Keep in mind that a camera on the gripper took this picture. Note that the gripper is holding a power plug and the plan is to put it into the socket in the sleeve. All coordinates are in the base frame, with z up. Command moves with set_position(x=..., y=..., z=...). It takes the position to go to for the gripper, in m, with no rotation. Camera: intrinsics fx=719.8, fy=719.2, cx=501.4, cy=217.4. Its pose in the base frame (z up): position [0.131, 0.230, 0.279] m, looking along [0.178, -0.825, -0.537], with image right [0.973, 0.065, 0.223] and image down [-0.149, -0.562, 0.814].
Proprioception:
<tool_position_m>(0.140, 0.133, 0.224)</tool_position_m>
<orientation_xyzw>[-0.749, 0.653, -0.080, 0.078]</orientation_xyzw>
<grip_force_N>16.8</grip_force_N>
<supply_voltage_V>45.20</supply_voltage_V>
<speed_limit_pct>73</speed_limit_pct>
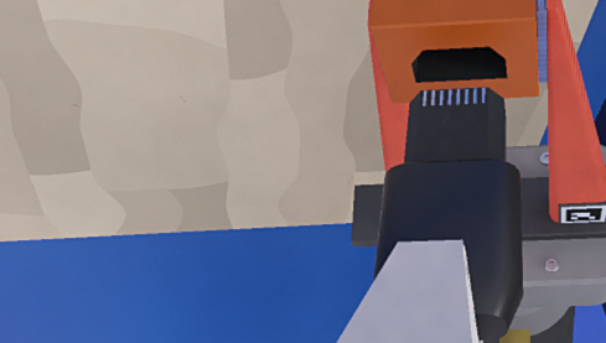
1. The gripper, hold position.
set_position(x=0.140, y=0.133, z=0.224)

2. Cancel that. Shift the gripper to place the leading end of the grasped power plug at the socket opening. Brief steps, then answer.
Now at (0.140, 0.133, 0.224)
Move by (0.002, 0.000, -0.009)
x: 0.140 + 0.002 = 0.142
y: 0.133 + 0.000 = 0.133
z: 0.224 - 0.009 = 0.215
Answer: set_position(x=0.142, y=0.133, z=0.215)
